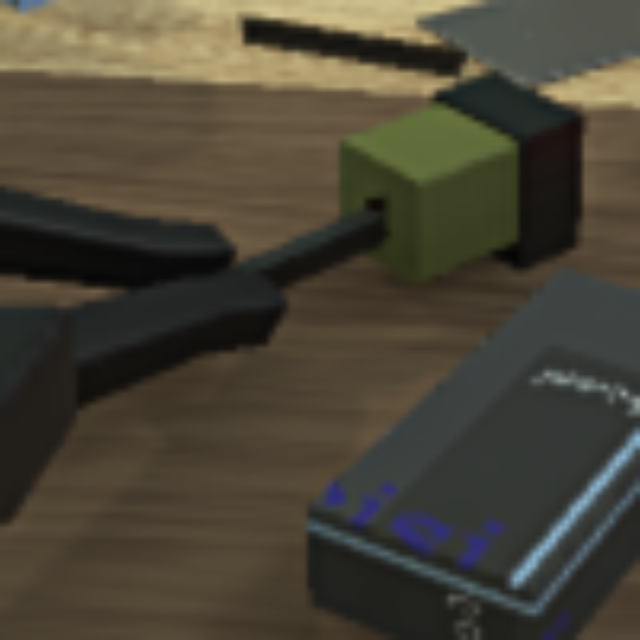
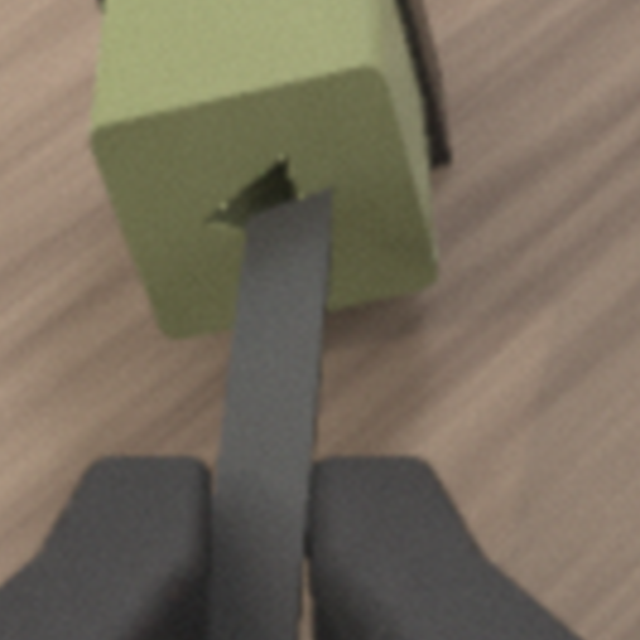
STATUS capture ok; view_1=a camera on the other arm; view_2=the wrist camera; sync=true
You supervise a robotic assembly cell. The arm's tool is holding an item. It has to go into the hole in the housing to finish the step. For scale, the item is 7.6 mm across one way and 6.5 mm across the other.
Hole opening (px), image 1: x=379, y=212
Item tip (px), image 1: x=380, y=221
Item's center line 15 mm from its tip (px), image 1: x=309, y=253
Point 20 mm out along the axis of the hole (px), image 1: x=290, y=248
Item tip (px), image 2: x=304, y=217
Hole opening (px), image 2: x=267, y=209
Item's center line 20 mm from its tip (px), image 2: x=285, y=416
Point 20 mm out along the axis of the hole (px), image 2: x=268, y=379
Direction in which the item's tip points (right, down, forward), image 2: [0.08, -0.70, 0.71]
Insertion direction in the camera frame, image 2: [0.00, -0.61, 0.79]
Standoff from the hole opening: 2.0 mm
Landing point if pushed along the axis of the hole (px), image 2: x=303, y=202
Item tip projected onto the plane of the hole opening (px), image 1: x=389, y=218
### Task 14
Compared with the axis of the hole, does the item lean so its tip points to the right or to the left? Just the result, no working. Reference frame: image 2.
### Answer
Right
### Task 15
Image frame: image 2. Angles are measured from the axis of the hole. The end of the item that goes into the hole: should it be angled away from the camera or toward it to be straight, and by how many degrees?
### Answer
Away from the camera, 7.4°
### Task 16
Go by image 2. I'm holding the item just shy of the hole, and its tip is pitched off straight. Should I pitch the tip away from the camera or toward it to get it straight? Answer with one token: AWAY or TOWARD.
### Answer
AWAY
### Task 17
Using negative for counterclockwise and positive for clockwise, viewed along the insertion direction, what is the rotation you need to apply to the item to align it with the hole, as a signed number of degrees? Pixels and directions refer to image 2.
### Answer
-15.0°
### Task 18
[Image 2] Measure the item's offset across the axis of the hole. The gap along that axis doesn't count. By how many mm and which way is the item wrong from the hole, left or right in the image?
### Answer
2.8 mm right
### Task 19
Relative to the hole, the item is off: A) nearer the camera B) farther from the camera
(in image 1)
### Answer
A
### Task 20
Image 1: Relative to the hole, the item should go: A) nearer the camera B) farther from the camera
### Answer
B
